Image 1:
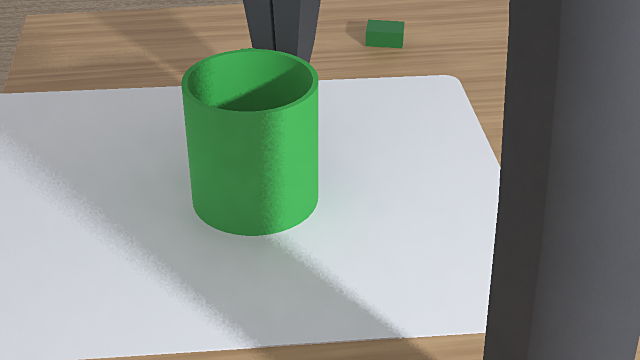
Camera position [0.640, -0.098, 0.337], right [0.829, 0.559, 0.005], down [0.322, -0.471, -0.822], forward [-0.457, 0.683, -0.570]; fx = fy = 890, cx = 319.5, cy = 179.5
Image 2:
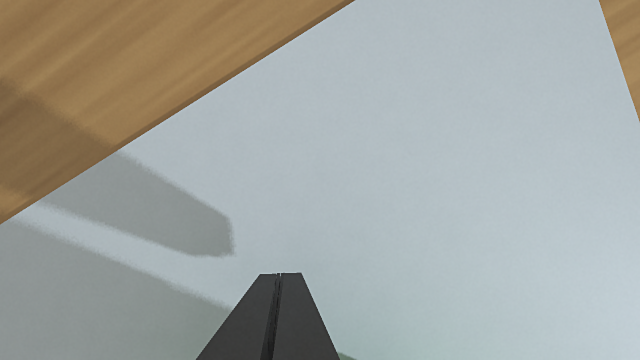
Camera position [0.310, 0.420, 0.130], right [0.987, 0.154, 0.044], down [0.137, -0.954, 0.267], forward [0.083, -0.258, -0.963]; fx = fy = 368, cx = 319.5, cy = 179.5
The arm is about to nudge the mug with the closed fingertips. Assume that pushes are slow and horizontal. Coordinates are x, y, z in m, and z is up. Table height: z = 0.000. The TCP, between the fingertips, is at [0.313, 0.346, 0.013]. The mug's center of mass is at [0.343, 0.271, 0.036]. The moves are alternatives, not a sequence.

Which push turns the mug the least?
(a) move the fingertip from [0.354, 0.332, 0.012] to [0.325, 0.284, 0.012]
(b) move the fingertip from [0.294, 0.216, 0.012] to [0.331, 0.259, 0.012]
(b)

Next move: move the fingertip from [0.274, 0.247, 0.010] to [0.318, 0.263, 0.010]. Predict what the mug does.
It slides along with almost no turn.
